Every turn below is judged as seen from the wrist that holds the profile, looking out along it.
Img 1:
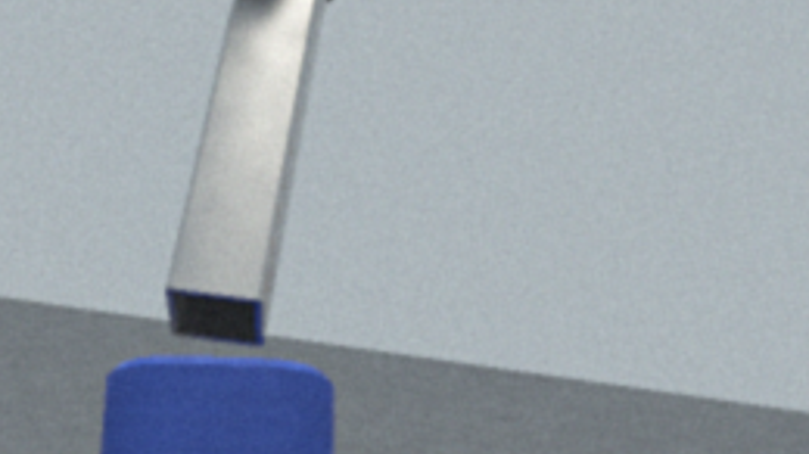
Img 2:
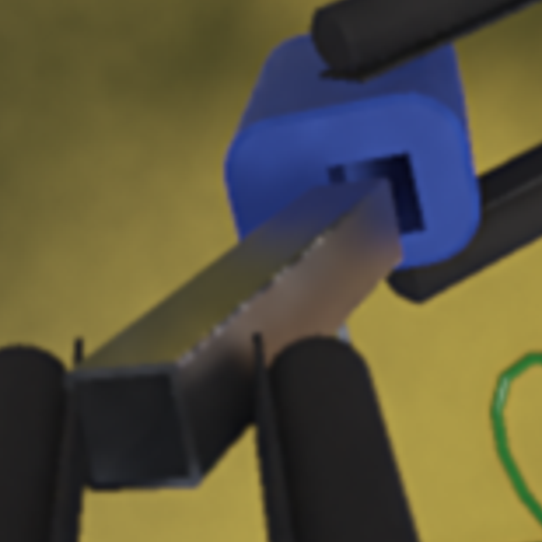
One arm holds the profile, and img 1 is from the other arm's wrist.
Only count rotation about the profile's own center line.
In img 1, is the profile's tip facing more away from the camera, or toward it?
toward
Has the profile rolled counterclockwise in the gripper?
yes
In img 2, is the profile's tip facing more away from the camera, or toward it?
away
